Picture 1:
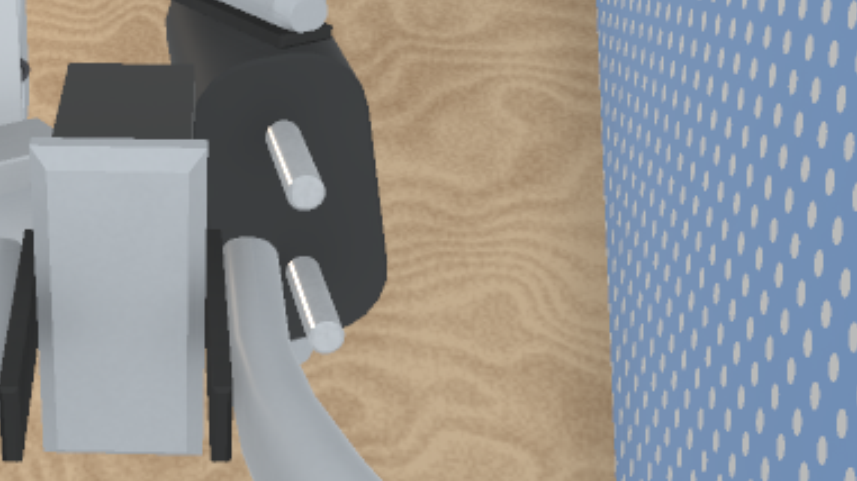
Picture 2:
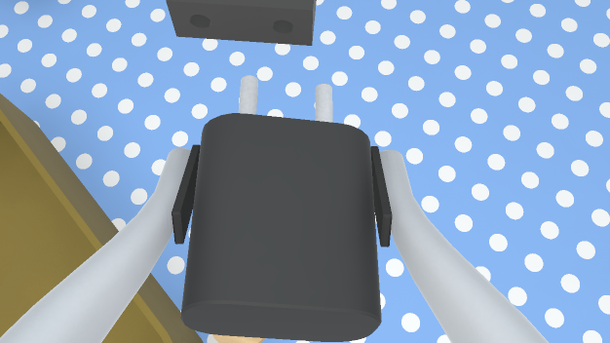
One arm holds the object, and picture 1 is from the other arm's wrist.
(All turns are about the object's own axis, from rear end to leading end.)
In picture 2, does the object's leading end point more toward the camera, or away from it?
Away
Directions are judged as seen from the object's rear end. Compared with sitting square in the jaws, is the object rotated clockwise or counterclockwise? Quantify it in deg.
Clockwise, 9°
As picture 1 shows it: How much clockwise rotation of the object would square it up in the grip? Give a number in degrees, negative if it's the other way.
9
